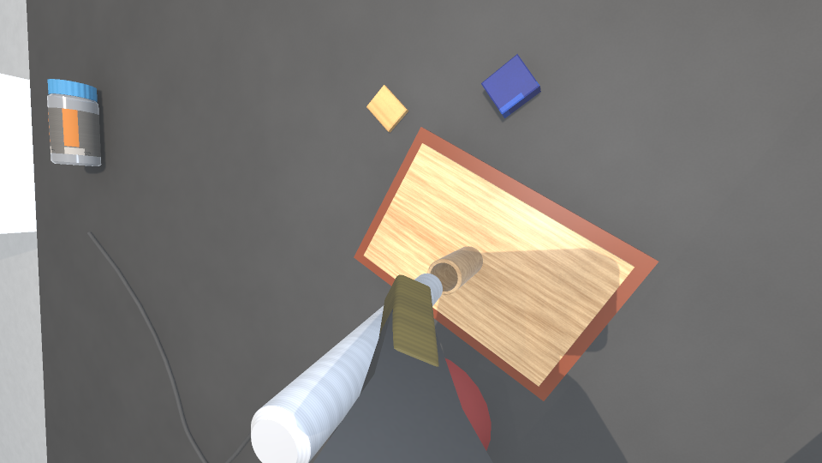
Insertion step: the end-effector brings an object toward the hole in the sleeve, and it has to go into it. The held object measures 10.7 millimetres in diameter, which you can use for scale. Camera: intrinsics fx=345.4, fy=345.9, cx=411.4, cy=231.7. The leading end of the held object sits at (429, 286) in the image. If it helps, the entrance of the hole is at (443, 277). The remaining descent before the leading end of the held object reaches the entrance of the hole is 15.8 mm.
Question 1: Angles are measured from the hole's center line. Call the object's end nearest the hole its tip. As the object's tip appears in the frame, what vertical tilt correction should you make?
Tip tilted down

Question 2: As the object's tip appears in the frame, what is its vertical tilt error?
Tip tilted up

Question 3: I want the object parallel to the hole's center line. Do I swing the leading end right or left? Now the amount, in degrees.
Right, 4 degrees

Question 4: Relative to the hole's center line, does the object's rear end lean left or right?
Right

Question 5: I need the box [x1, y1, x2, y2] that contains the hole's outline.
[430, 262, 457, 291]

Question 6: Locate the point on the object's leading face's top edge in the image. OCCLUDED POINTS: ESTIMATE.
(429, 275)

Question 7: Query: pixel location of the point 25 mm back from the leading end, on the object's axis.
(405, 310)

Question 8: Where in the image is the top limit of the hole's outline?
(443, 262)

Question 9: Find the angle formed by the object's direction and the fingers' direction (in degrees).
21 degrees

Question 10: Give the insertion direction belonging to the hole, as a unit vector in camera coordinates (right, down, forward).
[0.40, -0.09, 0.91]

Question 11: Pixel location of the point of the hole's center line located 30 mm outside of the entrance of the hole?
(414, 296)

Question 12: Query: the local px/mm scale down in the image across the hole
2.4

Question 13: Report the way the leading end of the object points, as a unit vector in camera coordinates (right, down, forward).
[0.32, -0.14, 0.94]

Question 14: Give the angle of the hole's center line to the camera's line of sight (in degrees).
22 degrees

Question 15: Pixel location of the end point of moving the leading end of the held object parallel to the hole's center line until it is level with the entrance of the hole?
(442, 277)
